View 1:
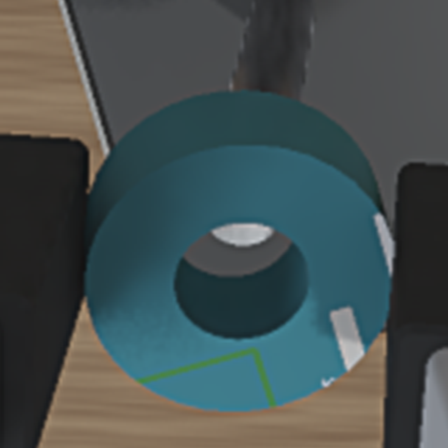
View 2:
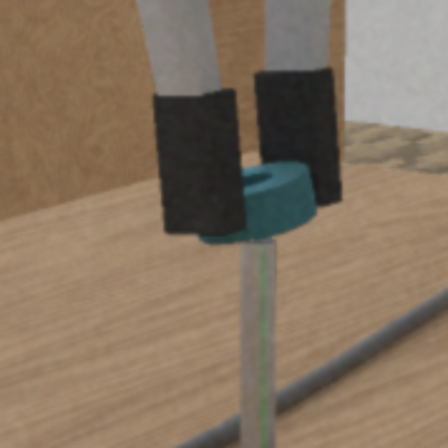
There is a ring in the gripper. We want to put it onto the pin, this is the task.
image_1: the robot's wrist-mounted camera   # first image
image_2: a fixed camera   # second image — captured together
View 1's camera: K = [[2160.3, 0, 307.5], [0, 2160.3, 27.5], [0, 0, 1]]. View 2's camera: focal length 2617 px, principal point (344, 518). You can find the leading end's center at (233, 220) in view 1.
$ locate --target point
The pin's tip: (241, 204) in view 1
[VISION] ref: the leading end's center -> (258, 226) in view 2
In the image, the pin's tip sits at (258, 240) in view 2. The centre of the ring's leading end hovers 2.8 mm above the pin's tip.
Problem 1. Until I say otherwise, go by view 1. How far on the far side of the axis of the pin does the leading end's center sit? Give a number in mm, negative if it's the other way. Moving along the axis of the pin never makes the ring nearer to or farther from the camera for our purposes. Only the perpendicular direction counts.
0

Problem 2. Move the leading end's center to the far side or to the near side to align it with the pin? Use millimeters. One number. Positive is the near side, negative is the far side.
0

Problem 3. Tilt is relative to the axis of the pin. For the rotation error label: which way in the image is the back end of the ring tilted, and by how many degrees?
Right, 10°

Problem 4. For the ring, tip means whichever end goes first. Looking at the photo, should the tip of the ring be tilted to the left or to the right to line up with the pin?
To the right.

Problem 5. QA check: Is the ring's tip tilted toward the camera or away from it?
The tip is tilted 8° toward the camera.

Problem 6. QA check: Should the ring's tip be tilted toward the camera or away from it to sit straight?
The tip should be tilted 8° away from the camera.
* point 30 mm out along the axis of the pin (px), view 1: (208, 358)
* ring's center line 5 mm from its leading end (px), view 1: (238, 254)
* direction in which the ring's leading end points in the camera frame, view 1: [-0.10, -0.43, 0.90]
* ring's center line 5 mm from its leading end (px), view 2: (252, 201)
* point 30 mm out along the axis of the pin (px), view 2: (259, 84)
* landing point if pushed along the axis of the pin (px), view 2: (258, 240)
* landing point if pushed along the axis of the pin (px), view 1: (236, 208)

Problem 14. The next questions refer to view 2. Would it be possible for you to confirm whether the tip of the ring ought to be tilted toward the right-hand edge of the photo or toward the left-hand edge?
It ought to be tilted toward the left-hand edge.

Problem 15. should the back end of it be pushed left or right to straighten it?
right

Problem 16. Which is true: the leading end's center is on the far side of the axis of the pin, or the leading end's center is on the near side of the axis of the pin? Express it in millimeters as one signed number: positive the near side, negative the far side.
-1

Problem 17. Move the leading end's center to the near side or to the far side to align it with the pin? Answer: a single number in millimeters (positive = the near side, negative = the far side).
+1
